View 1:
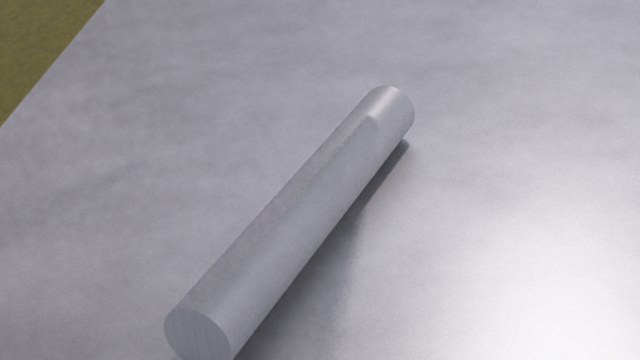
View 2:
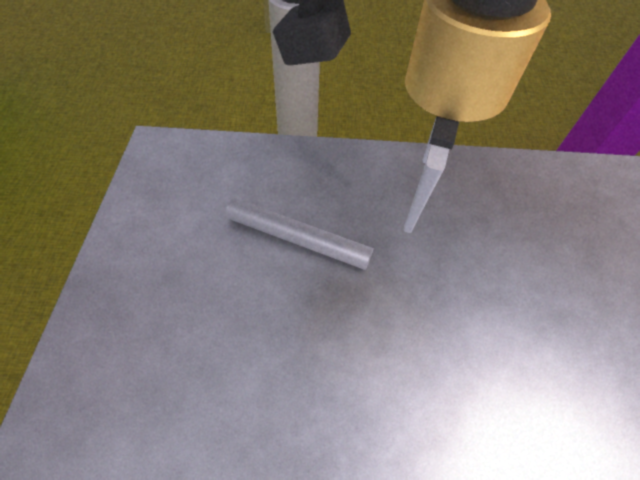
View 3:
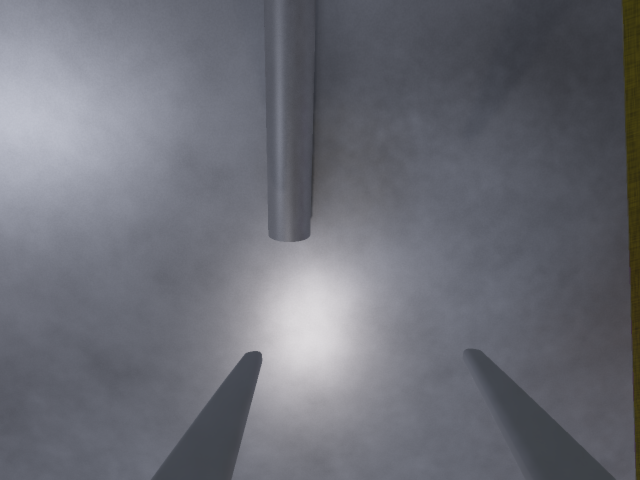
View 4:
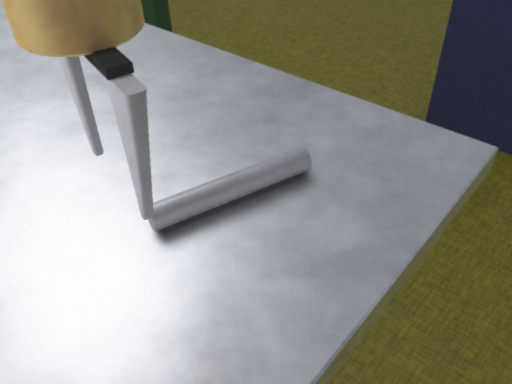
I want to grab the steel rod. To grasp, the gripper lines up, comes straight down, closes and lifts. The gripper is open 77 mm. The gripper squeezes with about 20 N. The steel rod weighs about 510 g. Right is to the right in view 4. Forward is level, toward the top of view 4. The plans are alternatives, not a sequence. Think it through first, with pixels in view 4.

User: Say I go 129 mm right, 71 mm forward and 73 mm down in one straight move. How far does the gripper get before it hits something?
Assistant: Path of the gripper's tip: (121, 182) to (301, 192)
Height above the table: 85 mm to 12 mm
After 139 mm, a finger hits the steel rod at (255, 167).
Answer: About 139 mm

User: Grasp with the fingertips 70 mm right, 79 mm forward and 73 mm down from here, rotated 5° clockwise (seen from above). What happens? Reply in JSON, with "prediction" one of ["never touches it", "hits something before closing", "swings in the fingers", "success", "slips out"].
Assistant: Open fingertips: (215, 166) and (256, 214)
Their height above the table: 11 mm
Way in: clear.
The fingers overlap it by 12 mm from their tips.
Width at the pads: 23 mm
Once gripped, the pads press on it head-on.
Weight: about 510 g
Center of mass: (232, 186), 1 mm horizontally from the middle of where it's gripped
The pads can hold that.
Answer: {"prediction": "success"}

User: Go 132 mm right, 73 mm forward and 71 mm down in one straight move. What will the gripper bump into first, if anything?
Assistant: Path of the gripper's tip: (121, 182) to (305, 189)
Height above the table: 85 mm to 14 mm
After 144 mm, a finger hits the steel rod at (261, 165).
Answer: The steel rod
